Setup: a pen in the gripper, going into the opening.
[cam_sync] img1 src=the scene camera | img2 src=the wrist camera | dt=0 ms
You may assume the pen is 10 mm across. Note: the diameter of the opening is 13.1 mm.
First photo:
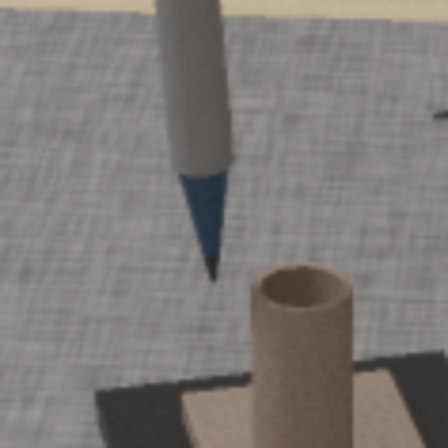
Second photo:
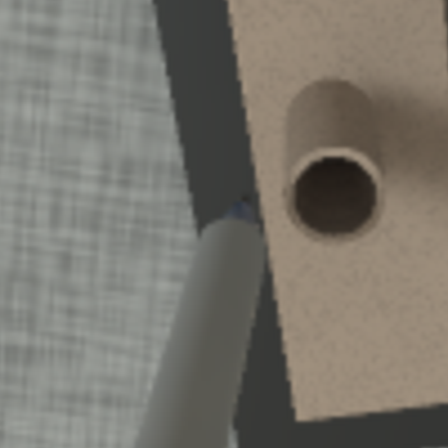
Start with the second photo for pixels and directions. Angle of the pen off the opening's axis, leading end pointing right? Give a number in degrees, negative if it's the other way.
3.5

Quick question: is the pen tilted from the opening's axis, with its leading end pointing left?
no

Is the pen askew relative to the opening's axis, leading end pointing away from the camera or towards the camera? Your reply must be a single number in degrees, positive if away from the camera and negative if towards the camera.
0.2
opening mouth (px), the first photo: (301, 286)
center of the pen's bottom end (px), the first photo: (213, 281)
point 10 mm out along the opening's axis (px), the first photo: (301, 230)
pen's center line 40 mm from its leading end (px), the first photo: (192, 51)
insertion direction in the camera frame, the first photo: [0.01, 0.87, 0.49]
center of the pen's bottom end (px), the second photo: (245, 198)
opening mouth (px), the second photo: (334, 196)
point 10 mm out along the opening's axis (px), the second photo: (336, 220)
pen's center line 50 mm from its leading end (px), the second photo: (209, 338)
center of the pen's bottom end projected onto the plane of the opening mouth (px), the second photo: (245, 194)
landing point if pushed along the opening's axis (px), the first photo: (214, 289)
